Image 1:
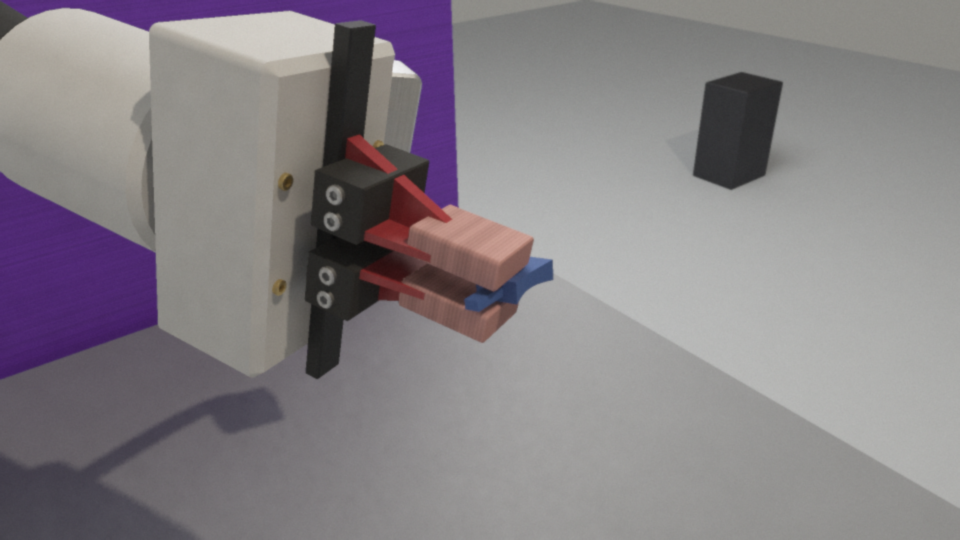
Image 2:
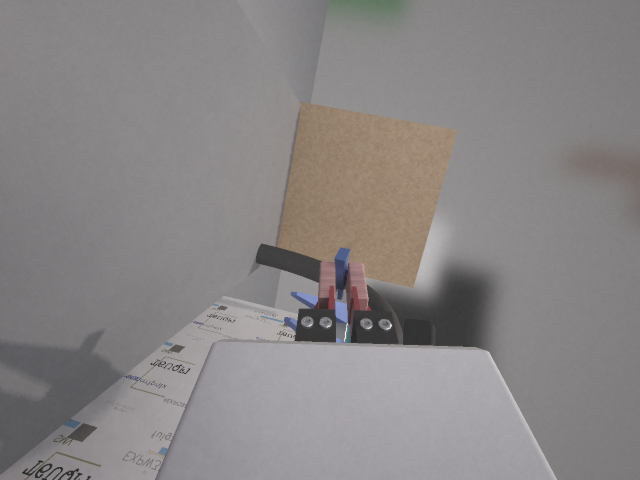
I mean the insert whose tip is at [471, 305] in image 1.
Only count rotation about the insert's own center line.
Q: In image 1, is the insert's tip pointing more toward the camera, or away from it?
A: toward

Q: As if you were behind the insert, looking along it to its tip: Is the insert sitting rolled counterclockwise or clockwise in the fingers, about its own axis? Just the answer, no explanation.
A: clockwise

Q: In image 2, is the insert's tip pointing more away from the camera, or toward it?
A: away

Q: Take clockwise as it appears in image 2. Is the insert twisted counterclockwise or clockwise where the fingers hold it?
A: clockwise

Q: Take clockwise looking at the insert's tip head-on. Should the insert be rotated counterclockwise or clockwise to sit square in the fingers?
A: clockwise
